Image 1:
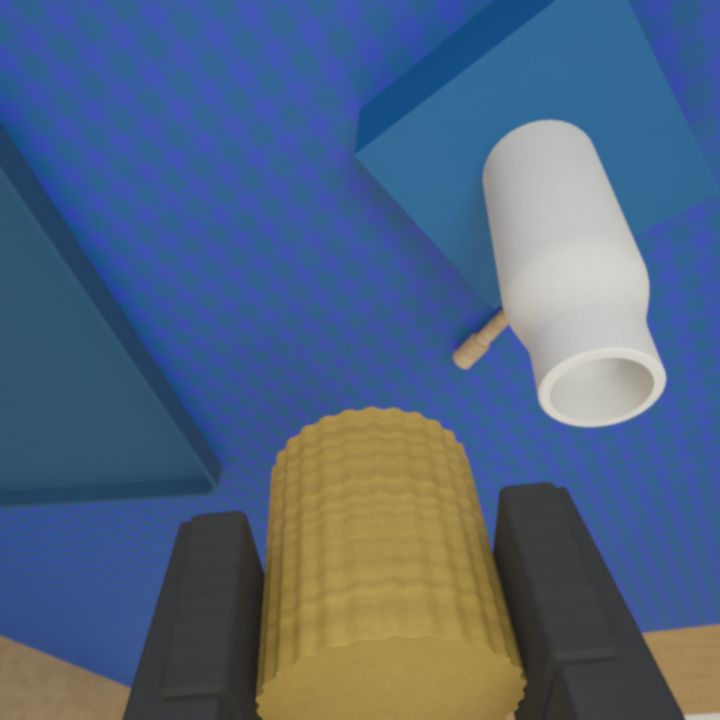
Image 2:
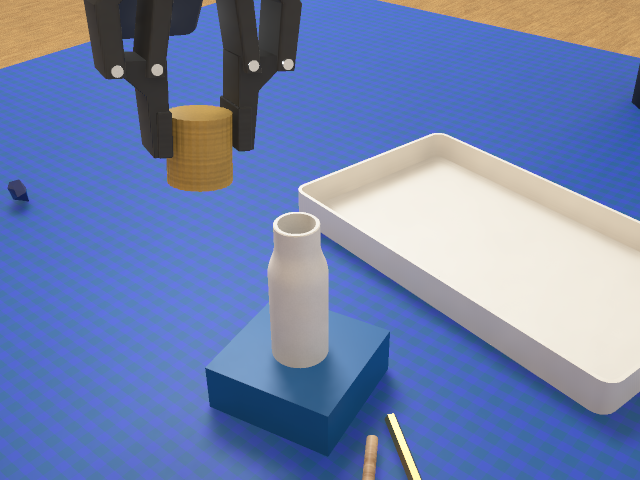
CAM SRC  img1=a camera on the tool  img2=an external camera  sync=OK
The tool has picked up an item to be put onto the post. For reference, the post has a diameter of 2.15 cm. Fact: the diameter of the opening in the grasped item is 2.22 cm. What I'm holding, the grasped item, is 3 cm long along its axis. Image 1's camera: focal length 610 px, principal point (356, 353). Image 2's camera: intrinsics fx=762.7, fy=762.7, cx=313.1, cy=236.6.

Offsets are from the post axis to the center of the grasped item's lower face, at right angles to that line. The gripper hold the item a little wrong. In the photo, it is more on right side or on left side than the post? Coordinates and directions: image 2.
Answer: Left side

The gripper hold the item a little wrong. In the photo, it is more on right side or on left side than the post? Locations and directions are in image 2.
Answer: Left side

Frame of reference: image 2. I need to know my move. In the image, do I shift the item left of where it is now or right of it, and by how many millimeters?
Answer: Right of it, 41.0 mm

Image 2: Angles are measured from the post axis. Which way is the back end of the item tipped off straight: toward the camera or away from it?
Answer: The back end is tipped away from the camera.

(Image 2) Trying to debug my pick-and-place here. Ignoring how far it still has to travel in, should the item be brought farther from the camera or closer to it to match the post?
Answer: Farther

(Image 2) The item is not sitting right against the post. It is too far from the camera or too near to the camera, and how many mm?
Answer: Too near to the camera, by 1.6 mm.

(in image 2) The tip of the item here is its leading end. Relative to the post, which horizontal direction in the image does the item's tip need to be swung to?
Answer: Right

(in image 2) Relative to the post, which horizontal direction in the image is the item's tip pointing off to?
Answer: Left

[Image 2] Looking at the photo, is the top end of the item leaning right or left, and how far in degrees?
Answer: Right, 4°
